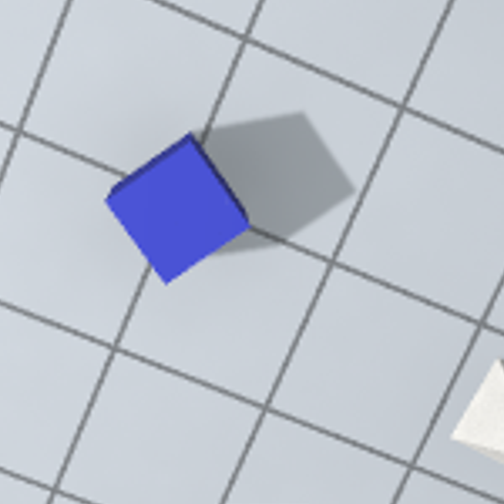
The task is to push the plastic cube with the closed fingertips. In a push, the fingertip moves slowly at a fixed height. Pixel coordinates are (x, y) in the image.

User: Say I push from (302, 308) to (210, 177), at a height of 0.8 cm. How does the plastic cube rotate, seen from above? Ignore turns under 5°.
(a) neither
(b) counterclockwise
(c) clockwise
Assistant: b
